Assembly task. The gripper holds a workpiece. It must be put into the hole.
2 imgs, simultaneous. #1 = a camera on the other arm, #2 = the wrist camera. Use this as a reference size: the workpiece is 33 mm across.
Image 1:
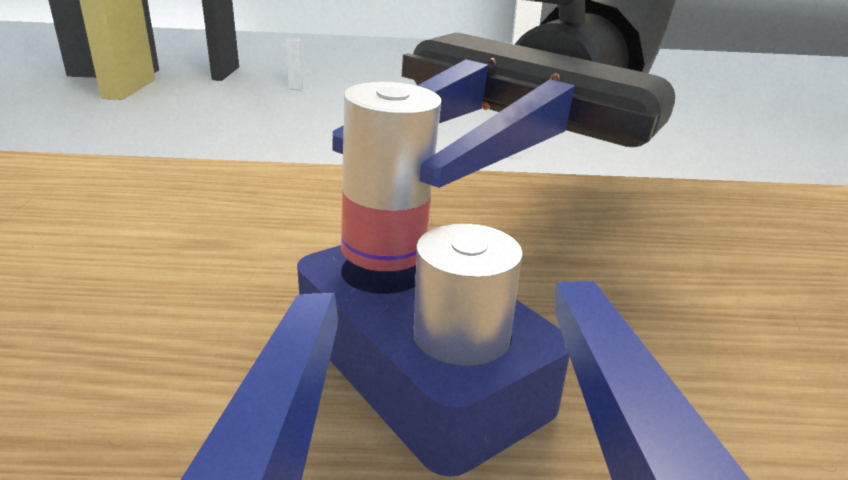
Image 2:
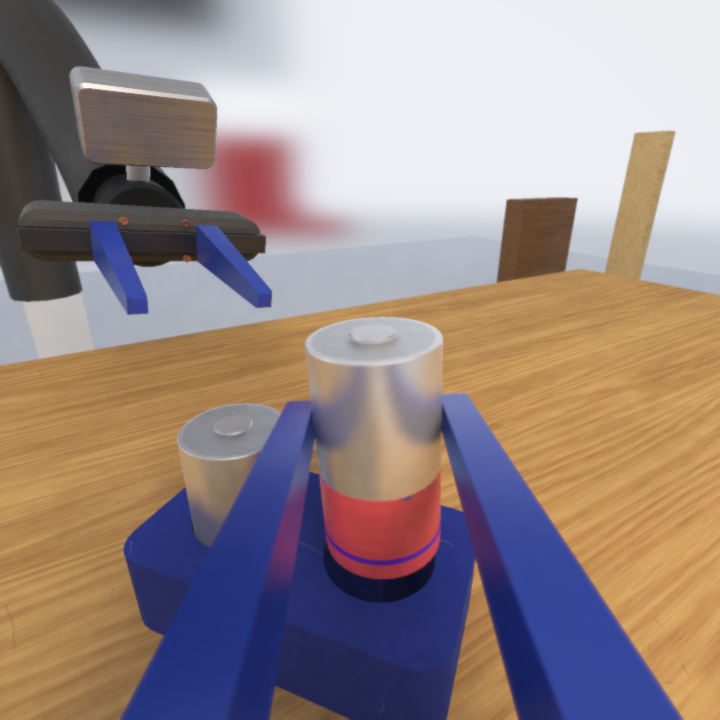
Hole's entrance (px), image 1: [383, 270]
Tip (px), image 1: [383, 248]
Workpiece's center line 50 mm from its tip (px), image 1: [391, 126]
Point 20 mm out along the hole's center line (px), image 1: [384, 225]
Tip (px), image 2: [382, 533]
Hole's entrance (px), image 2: [378, 553]
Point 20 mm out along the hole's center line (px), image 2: [379, 500]
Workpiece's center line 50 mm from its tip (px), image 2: [375, 378]
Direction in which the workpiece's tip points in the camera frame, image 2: [0.06, 0.92, 0.39]
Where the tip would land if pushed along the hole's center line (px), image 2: [382, 556]
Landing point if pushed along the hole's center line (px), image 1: [383, 268]
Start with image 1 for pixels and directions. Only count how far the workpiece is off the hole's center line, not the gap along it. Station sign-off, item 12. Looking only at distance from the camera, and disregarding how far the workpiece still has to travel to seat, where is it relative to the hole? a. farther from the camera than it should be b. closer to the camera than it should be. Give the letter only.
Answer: a
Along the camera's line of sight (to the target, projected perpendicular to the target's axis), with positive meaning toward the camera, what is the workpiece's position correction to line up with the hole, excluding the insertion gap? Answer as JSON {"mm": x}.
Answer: {"mm": 1.5}
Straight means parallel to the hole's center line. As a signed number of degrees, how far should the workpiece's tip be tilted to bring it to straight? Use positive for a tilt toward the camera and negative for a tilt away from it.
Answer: +2.0°
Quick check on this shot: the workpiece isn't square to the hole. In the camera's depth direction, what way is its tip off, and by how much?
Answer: Away from the camera, 2.0°
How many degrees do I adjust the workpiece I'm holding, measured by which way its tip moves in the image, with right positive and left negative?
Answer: 2.6°
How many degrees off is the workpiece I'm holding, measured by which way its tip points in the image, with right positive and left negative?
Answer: -2.6°
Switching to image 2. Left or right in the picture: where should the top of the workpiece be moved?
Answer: Right
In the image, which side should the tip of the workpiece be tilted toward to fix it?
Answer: Left
